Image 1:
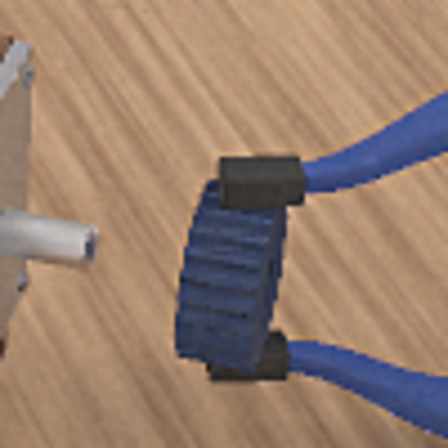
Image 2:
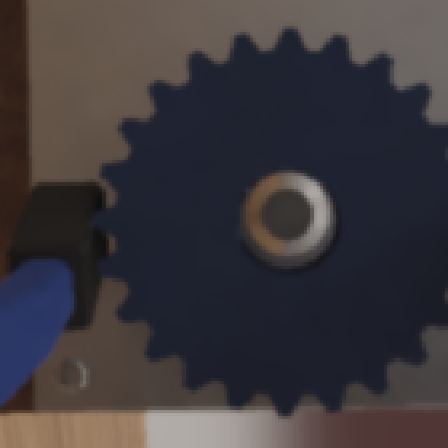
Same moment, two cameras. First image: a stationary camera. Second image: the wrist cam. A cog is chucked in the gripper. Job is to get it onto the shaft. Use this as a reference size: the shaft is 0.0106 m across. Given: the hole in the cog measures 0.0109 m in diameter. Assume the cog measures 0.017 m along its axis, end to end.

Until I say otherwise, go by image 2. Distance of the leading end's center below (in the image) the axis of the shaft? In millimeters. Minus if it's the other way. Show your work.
Leading end at (287, 219), shaft at (287, 214)
Gap along the axis ≈ 22.1 mm
Pushed straight on, it lands at (287, 214)
Its miss has a component of 0.0 px toward the bottom of the picture
Scale that way ≈ 7.82 px/mm
Offset = 0.0 / 7.82 = 0.0 mm
Final answer: 0.0
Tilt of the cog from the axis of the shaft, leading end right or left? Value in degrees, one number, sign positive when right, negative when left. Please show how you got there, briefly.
Leading end at (287, 219)
10 mm back along its center line: (287, 221)
If it were straight, that would be at (287, 221)
The difference has a component of 0.0 px left
At about 9.34 px/mm, that's 0.0 / 9.34 = 0.0 mm
Its back end leans asin(0.0 / 10) = 0° that way
Final answer: 0
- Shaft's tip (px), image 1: (98, 249)
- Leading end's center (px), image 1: (194, 267)
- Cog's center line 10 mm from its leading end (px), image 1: (239, 276)
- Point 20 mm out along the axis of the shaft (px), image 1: (185, 266)
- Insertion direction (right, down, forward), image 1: [-0.96, -0.16, 0.24]
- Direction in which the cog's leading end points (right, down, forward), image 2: [0.03, -0.01, 1.00]
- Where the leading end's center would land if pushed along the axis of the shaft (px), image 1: (98, 249)
